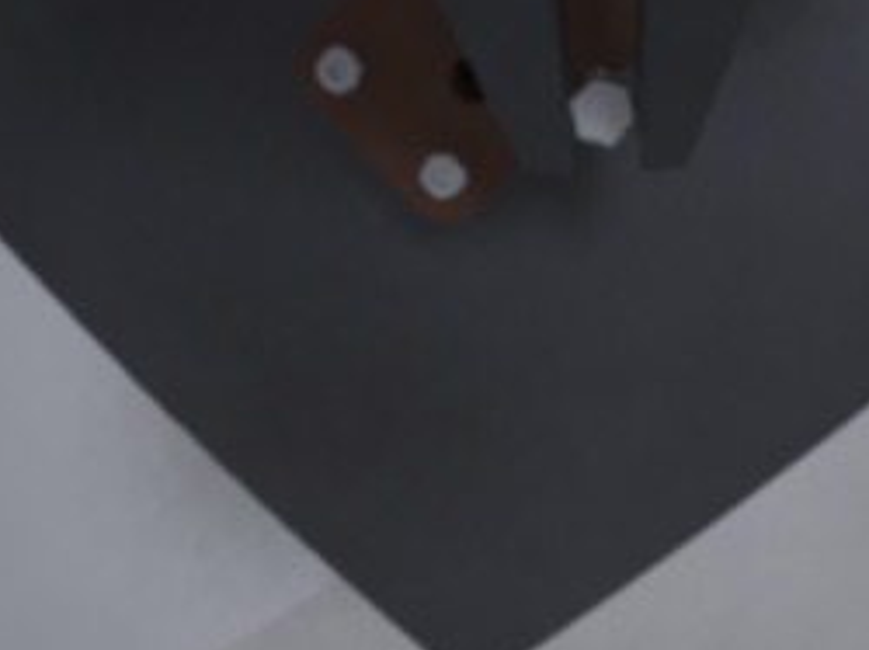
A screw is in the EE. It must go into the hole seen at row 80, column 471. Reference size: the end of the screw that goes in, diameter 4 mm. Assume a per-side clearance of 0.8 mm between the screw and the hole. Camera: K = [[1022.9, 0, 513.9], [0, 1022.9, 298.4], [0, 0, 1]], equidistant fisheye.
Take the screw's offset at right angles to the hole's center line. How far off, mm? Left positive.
-15.1 mm
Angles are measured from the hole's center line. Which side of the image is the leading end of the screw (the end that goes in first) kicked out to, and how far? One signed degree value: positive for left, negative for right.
2.4°
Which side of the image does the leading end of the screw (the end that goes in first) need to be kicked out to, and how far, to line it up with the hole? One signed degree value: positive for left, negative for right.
-2.4°
